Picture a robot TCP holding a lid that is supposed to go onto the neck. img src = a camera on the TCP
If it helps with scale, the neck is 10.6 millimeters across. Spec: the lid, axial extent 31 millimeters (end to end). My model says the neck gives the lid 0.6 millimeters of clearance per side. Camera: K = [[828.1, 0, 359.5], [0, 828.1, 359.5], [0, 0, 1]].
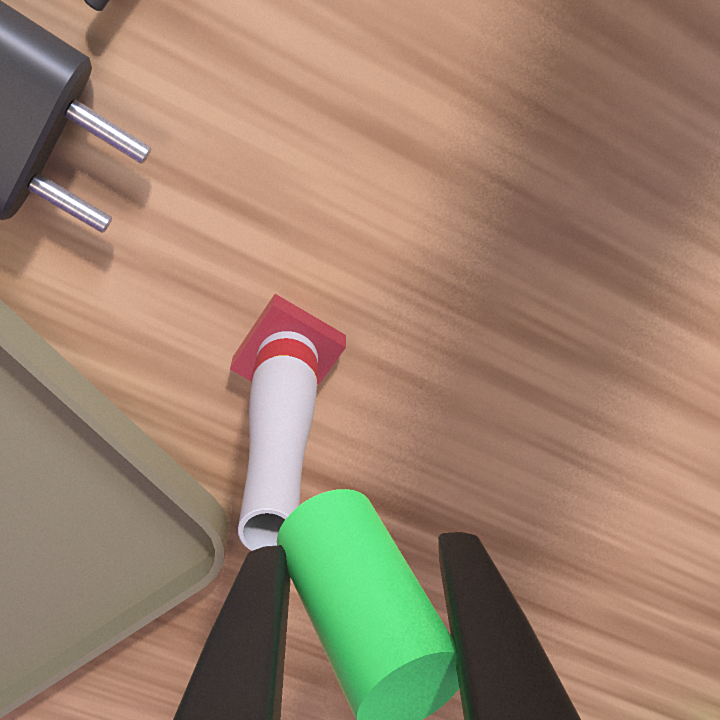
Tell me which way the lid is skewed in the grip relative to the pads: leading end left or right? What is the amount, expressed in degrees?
22° left
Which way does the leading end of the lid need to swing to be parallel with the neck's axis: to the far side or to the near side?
far side
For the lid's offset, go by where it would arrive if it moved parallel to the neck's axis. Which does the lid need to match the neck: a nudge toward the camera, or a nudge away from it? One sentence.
It needs a nudge away from the camera.
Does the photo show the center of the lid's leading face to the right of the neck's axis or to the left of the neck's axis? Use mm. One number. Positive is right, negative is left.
9.5
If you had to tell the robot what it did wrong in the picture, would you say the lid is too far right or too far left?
I'd say it's too far right.
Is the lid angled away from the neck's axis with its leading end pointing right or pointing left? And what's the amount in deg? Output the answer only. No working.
23° left
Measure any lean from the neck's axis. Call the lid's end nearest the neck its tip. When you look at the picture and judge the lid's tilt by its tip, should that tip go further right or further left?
The tip should go further right.
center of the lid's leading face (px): (324, 526)
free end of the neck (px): (267, 532)
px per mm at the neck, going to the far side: 4.4
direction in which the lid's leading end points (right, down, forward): [-0.41, -0.56, 0.72]
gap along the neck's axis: 12.3 mm
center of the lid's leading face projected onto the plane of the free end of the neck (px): (325, 480)
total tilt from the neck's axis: 25°
